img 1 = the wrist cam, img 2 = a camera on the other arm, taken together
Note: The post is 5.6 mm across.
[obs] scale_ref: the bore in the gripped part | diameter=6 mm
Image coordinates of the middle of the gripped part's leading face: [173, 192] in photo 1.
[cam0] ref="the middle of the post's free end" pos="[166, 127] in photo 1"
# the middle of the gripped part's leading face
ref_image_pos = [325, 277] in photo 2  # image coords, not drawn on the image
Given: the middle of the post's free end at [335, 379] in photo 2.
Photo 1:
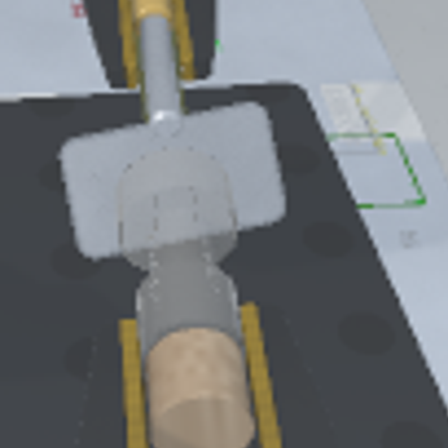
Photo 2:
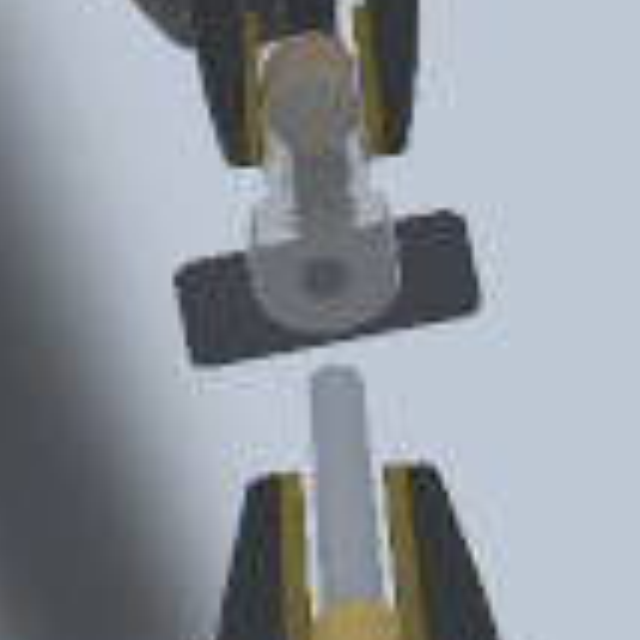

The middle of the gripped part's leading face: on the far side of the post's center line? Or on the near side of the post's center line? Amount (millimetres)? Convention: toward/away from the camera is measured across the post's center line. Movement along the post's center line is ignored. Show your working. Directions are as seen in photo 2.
Leading end at [325, 277], post at [335, 379]
Gap along the axis ≈ 22.4 mm
Pushed straight on, it lands at [336, 416]
Its miss has a component of 37.0 px to the far side
Scale that way ≈ 7.02 px/mm
Offset = 37.0 / 7.02 = 5.3 mm
Answer: 5.3 mm to the far side
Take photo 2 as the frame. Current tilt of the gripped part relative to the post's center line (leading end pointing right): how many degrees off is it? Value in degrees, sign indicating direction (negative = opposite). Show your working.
Leading end at [325, 277]
30 mm back along its center line: [313, 128]
If it were straight, that would be at [313, 128]
The difference has a component of 0.0 px right
At about 7.77 px/mm, that's 0.0 / 7.77 = 0.0 mm
Its tail end leans asin(0.0 / 30) = 0° that way
Answer: 0
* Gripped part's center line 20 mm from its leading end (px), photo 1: [185, 290]
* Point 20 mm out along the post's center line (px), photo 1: [176, 208]
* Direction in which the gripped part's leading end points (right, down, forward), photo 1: [-0.06, -0.59, 0.81]
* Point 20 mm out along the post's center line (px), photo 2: [325, 255]
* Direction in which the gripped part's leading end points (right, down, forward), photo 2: [0.05, 0.61, -0.79]
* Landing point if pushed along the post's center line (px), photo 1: [162, 102]
